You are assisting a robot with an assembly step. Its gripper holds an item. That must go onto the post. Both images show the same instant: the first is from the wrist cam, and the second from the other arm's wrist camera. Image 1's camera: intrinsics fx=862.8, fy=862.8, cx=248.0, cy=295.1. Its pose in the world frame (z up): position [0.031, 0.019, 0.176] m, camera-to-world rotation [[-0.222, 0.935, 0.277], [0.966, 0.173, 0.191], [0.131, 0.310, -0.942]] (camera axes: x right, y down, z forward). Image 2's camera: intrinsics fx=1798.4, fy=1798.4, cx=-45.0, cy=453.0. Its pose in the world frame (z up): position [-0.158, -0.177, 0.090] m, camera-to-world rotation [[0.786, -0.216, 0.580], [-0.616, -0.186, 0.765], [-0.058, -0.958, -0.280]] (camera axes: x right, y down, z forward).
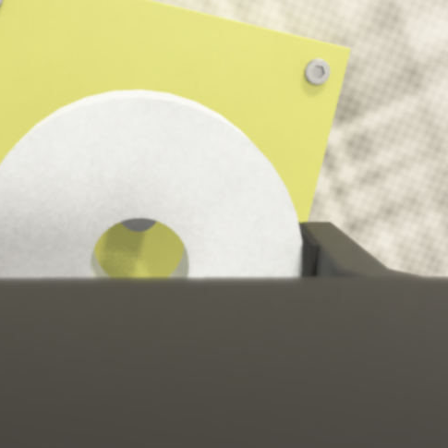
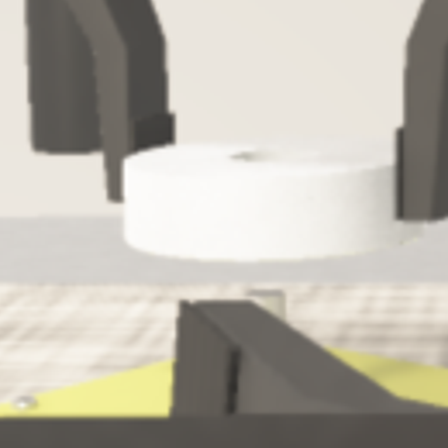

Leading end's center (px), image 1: [139, 244]
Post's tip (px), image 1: [138, 211]
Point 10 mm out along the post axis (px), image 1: [139, 225]
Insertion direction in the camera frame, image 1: [-0.13, -0.31, 0.94]
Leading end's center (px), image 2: [274, 233]
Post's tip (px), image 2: [264, 292]
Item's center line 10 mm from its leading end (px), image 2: [273, 173]
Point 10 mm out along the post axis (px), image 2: [263, 233]
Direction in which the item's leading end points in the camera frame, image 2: [0.06, 0.96, 0.28]
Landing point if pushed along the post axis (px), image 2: [274, 289]
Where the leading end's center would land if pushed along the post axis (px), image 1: [138, 230]

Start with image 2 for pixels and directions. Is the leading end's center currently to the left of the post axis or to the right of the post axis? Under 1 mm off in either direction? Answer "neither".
Right

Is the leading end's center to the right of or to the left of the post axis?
Right

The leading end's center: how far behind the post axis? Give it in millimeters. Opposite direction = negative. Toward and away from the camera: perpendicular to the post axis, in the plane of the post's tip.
2.8
